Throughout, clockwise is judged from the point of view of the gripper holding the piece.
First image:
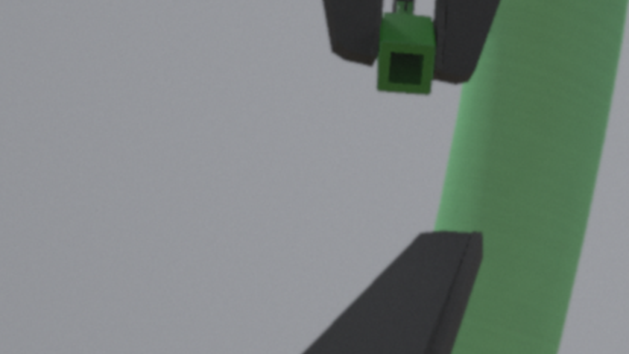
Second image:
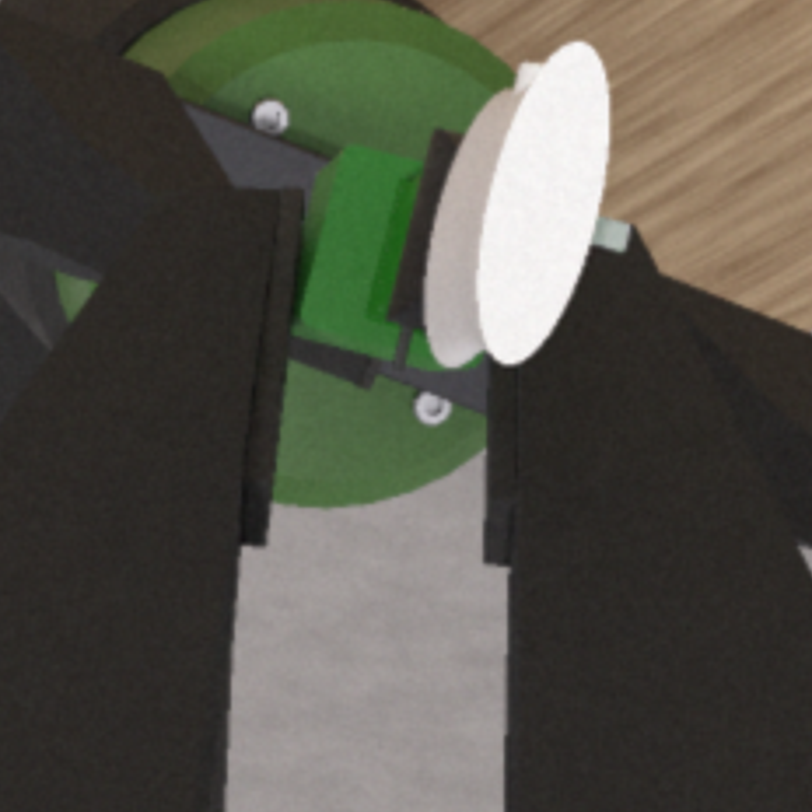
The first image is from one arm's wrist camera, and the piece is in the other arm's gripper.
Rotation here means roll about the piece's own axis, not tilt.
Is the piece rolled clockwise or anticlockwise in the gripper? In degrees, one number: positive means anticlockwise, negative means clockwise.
-10

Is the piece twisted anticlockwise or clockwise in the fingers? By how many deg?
clockwise, 10 degrees

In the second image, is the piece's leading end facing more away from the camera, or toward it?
away
